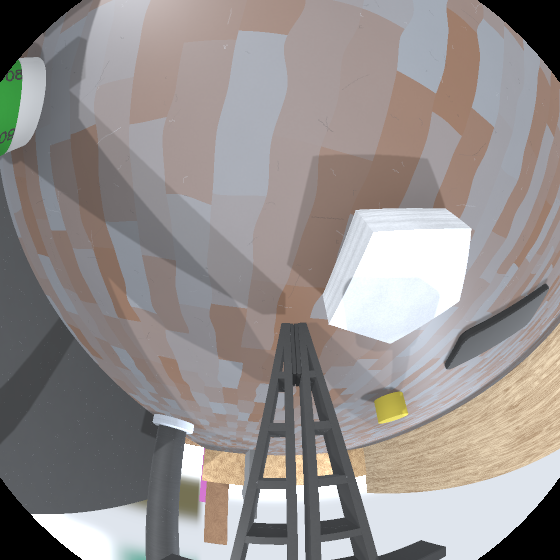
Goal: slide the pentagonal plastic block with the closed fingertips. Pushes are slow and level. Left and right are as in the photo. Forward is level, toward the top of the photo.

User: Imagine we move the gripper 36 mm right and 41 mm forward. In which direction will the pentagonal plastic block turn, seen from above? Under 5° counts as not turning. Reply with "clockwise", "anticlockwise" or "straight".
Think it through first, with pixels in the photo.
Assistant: The push goes from (293, 332) to (387, 265).
In the photo, it goes mostly right.
The center of mass is at (402, 280).
The push's line passes above the center of mass.
Pushing right, above the center of mass, turns it clockwise.
Answer: clockwise
